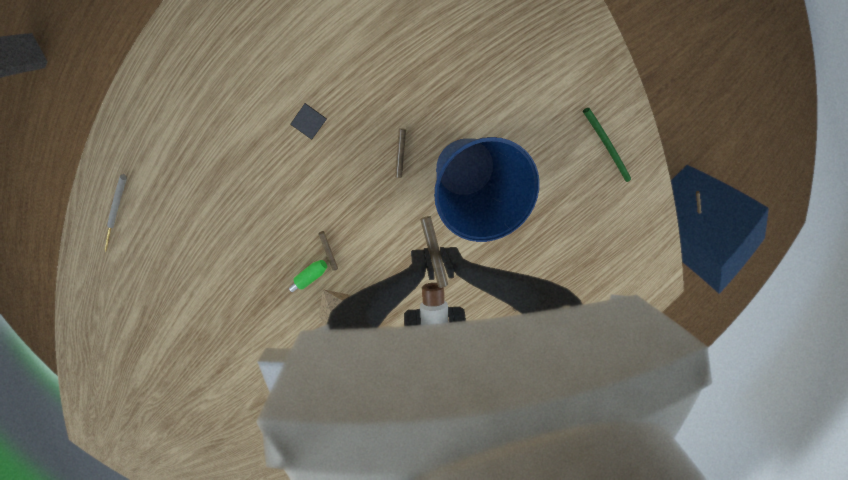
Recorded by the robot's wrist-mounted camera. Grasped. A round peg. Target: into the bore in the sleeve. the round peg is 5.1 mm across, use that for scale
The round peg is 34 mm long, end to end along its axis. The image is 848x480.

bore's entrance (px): x=432, y=286
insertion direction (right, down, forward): [0.06, 0.97, 0.23]
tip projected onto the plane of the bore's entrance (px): x=443, y=287
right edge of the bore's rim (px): x=438, y=285
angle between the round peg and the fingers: 94°
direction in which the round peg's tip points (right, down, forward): [0.25, 0.94, 0.22]

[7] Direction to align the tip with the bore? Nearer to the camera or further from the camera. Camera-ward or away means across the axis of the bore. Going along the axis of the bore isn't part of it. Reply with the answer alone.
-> further

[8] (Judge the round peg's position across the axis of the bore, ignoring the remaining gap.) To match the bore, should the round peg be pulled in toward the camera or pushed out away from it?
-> Pushed out
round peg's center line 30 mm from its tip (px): x=427, y=226
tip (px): x=443, y=285

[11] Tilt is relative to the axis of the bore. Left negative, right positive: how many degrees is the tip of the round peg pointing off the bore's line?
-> 11°

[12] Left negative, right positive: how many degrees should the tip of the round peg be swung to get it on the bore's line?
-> -11°
